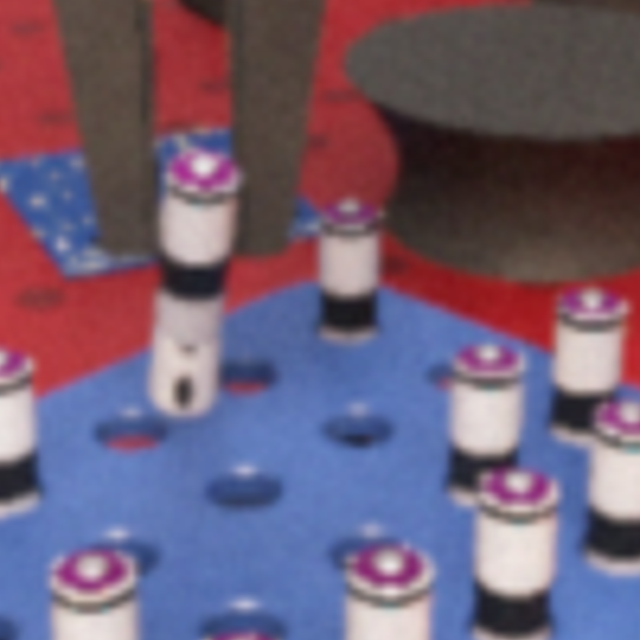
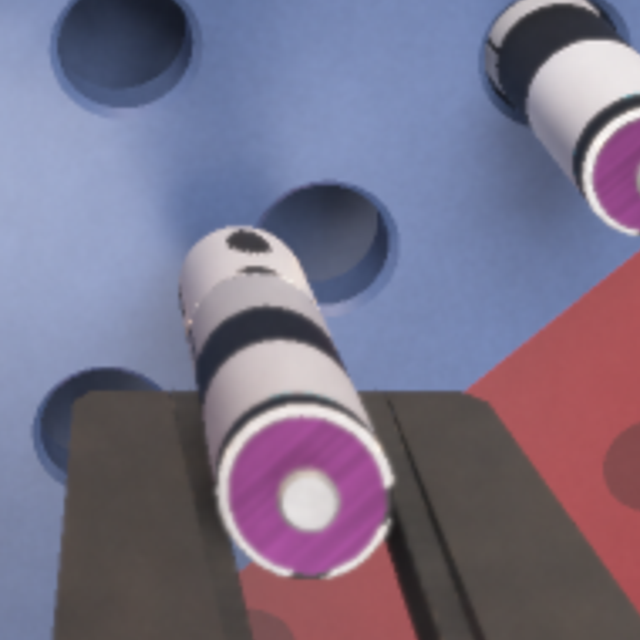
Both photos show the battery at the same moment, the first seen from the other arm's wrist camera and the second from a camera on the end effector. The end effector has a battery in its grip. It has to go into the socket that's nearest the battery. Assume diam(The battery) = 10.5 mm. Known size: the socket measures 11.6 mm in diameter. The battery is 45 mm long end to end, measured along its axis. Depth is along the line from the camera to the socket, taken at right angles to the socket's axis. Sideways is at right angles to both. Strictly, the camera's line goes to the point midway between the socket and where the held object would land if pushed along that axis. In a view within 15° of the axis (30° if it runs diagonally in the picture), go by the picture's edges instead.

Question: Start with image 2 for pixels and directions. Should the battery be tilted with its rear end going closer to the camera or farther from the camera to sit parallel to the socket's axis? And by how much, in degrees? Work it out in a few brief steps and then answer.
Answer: If it were straight, the battery would be seen about 31° from end-on
It's seen about 16° from end-on
Its rear end leans 31 - 16 = 15° closer to the camera, so its tip points farther from the camera
Answer: Farther, 15°
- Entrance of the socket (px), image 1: (131, 429)
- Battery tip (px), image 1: (182, 393)
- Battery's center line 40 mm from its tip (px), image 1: (201, 192)
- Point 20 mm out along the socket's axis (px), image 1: (126, 318)
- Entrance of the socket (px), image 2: (324, 249)
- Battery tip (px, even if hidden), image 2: (241, 288)
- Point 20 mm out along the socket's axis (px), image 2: (383, 378)
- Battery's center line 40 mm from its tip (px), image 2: (298, 469)
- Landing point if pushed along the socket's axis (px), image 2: (228, 251)
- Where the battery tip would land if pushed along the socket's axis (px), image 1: (183, 427)
